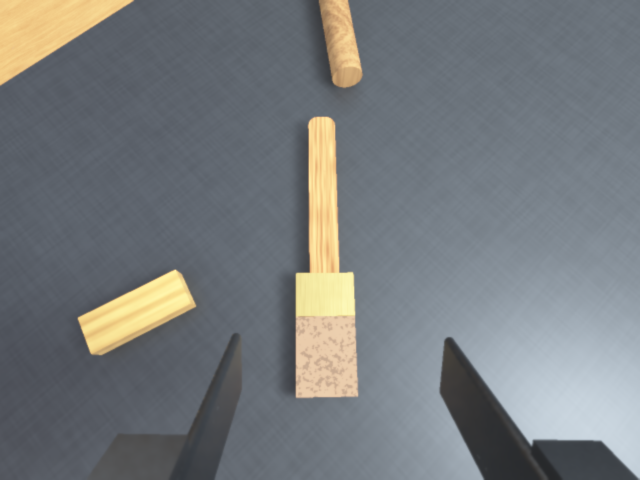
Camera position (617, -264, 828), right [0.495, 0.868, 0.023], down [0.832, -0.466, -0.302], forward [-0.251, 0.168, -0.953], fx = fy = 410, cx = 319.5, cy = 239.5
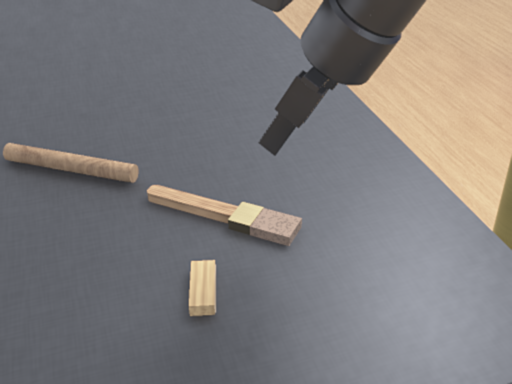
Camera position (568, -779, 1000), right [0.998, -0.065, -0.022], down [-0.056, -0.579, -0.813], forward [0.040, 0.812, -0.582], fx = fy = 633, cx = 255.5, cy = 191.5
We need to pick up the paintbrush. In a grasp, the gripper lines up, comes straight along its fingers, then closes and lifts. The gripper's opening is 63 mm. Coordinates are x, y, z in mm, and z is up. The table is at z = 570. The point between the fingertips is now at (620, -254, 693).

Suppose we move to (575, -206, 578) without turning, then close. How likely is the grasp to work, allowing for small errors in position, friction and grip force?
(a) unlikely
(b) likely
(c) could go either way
a
